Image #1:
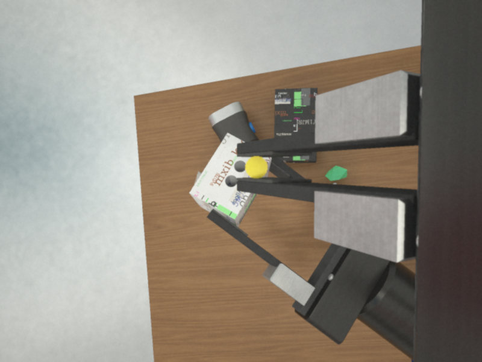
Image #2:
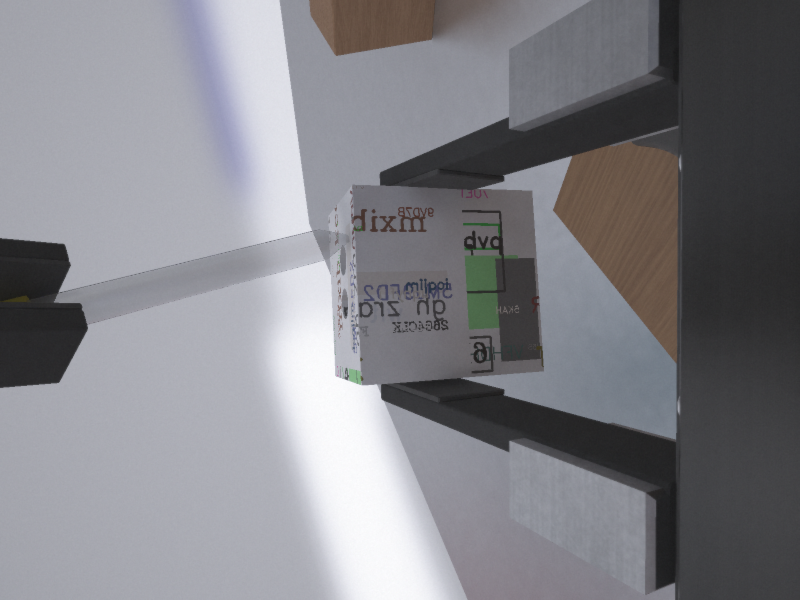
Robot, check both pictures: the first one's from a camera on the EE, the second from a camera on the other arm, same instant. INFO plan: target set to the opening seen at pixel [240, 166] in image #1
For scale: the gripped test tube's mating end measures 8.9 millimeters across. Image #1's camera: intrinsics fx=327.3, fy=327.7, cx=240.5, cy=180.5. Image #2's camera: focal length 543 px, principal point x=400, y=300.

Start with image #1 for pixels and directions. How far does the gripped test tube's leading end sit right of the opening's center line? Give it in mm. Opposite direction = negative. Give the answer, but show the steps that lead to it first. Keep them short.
Tip at x=255, y=167, opening at x=240, y=166
Gap along the axis ≈ 0.5 mm
Pushed straight in, it lands at x=255, y=167
Its miss has a component of 15.2 px right
Scale that way ≈ 1.31 px/mm
Offset = 15.2 / 1.31 = 11.6 mm
So: +11.6

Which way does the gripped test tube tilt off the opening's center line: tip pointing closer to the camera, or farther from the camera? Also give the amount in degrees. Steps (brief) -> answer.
Tip at x=255, y=167
50 mm back along its center line: x=255, y=167
If it were straight, that would be at x=257, y=143
The difference has a component of 22.7 px closer to the camera
At about 1.55 px/mm, that's 22.7 / 1.55 = 14.6 mm
Its tail end leans asin(14.6 / 50) = 17° that way, so its tip points farther from the camera
So: farther, 17°

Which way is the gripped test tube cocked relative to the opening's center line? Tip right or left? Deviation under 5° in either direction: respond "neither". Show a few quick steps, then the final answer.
Tip at x=255, y=167
50 mm back along its center line: x=255, y=167
If it were straight, that would be at x=257, y=143
The difference has a component of 1.4 px left
At about 1.64 px/mm, that's 1.4 / 1.64 = 0.9 mm
Its tail end leans asin(0.9 / 50) = 1° that way, so its tip points right
So: neither

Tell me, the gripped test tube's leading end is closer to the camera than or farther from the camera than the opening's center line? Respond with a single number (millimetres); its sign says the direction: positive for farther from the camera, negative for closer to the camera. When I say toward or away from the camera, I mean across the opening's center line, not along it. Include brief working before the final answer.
Image #1: tip at x=255, y=167, opening at x=240, y=166
Image #2: tip at x=347, y=238, opening at x=343, y=260
Let g be the gap along the axis, d the offset away from image #1's camera, and s the offset to the right in image #1
s ≈ 11.6 mm
In image #1 it looks -1.6 mm out along the axis: 0.3 g + 0.95 d - 0.07 s = -1.6
In image #2 it looks -1.4 mm out along the axis: 0.98 g + 0.12 d - 0.15 s = -1.4
Solving: g = 0.5 mm, d = -1.0 mm
So: -1.0

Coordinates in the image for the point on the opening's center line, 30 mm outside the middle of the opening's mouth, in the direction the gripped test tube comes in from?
x=239, y=153

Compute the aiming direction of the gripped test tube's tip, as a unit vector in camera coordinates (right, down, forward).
[0.04, -0.04, 1.00]

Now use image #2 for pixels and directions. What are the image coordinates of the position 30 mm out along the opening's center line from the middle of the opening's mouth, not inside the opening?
x=241, y=261

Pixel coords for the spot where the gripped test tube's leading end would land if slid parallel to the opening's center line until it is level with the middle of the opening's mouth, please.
x=349, y=238

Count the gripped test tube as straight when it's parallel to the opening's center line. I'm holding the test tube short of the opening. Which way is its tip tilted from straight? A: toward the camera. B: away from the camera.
B

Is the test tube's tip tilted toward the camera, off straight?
No.

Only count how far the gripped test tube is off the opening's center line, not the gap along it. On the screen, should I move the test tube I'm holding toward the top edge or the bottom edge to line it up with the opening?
bottom

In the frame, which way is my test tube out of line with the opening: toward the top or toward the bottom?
top
